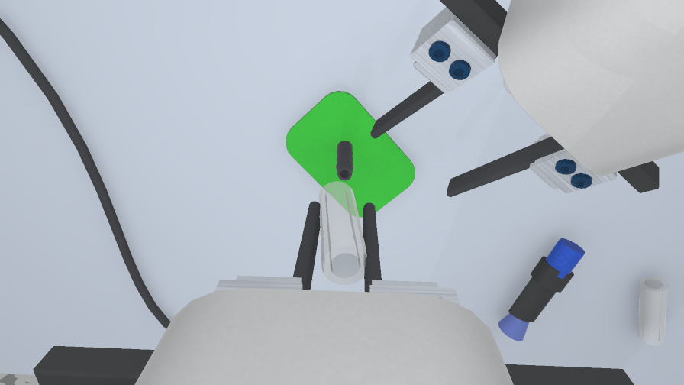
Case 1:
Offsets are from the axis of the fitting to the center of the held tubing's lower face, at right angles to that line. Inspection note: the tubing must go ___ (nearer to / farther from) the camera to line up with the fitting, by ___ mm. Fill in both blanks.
Farther from, 2.2 mm
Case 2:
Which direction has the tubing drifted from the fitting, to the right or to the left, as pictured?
It has drifted to the left.
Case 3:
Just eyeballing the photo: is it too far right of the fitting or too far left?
It's too far left.
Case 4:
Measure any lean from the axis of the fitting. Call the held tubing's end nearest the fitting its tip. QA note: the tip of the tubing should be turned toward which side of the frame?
Right
